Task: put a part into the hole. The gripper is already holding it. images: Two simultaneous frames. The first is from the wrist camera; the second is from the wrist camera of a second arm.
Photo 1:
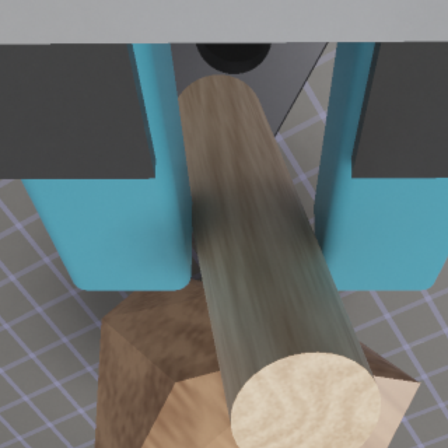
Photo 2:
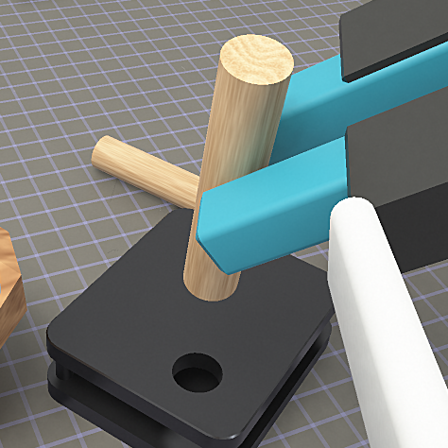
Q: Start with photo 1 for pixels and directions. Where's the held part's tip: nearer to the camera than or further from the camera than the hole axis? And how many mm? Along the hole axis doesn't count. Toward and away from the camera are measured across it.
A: 0 mm
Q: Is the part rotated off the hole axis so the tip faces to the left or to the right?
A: Left
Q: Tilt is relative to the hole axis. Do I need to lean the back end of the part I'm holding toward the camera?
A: No.
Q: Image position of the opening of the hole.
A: [233, 36]
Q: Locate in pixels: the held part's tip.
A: [217, 119]
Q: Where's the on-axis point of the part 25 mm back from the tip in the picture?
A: [240, 195]
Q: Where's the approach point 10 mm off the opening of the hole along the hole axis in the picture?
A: [229, 57]
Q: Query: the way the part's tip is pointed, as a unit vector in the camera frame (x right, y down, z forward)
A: [-0.12, -0.56, 0.82]
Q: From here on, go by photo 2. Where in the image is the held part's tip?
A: [210, 277]
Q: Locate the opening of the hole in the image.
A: [197, 372]
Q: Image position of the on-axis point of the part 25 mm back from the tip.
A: [224, 212]
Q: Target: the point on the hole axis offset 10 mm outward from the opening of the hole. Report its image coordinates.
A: [201, 347]
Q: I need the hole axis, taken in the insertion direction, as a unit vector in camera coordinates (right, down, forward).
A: [-0.09, 0.76, 0.64]
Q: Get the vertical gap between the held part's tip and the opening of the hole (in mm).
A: 35
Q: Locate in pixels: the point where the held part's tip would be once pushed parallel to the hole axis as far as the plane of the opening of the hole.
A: [197, 372]
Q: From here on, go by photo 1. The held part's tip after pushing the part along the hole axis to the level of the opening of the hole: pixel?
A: [233, 37]
